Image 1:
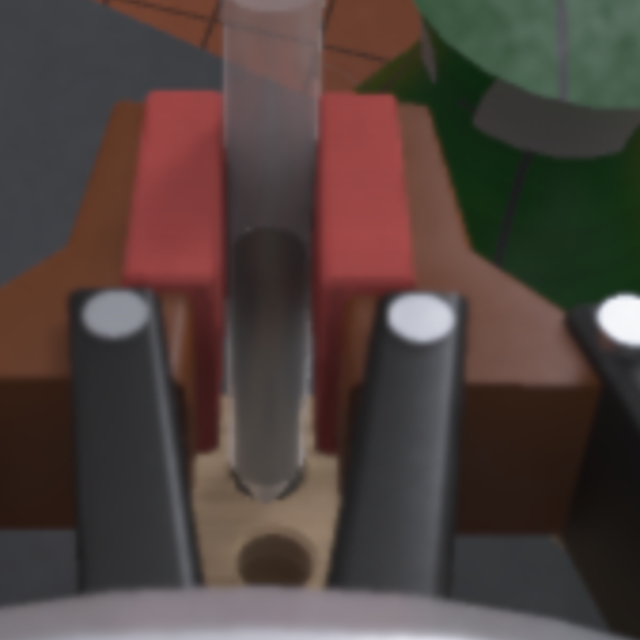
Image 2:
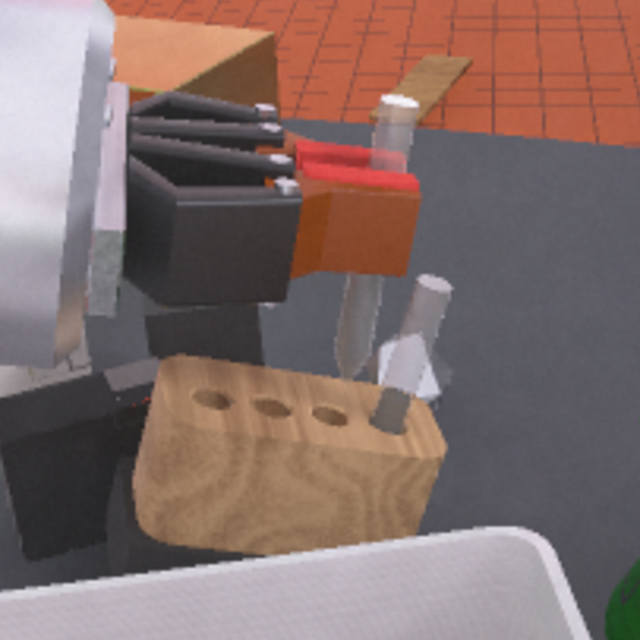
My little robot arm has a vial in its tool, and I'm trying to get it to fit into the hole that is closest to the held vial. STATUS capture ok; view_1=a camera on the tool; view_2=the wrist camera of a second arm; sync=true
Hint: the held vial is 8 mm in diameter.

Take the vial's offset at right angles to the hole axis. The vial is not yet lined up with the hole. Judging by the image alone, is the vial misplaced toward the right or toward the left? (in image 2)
Toward the right

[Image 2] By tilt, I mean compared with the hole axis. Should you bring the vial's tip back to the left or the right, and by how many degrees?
The left, 7°

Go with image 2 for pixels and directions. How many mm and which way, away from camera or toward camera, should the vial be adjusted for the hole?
1.9 mm toward the camera.
